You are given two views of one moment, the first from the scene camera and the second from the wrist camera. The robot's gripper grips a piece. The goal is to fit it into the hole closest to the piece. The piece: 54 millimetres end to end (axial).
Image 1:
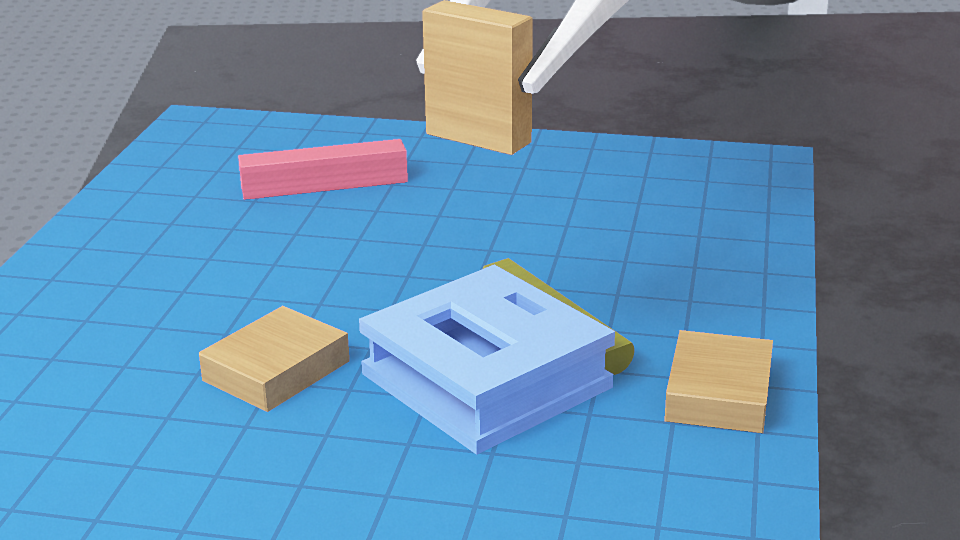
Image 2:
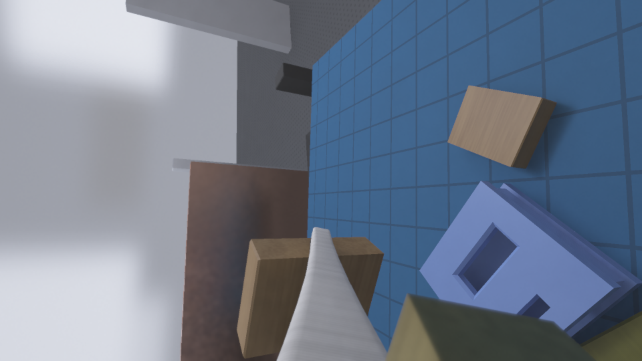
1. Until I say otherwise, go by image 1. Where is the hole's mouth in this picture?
(466, 328)

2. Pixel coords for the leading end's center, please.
(478, 139)

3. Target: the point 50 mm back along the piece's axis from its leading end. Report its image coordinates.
(477, 22)

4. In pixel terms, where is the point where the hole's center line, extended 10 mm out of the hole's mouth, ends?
(466, 308)

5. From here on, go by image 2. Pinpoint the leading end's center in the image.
(364, 286)

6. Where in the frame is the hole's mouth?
(482, 262)

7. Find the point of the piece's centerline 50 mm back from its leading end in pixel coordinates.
(256, 297)

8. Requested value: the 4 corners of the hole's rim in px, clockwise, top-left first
(493, 226), (515, 246), (472, 296), (455, 275)

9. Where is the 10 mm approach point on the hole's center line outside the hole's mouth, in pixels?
(471, 263)

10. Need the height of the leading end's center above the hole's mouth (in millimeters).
88 mm

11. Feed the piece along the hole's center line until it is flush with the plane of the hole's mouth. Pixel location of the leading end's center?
(491, 273)

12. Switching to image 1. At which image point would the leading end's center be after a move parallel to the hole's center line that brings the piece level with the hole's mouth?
(480, 323)

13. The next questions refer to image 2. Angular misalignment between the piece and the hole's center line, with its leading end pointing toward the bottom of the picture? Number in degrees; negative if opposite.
0

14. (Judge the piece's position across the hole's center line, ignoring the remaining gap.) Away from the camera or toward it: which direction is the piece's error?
Toward the camera.

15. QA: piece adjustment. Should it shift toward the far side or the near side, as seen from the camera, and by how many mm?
Far side, 4 mm

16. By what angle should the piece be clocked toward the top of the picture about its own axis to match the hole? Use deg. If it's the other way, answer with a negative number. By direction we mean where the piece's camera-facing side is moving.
-18

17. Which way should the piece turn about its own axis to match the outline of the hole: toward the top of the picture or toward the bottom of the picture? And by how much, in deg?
Down, 18 degrees
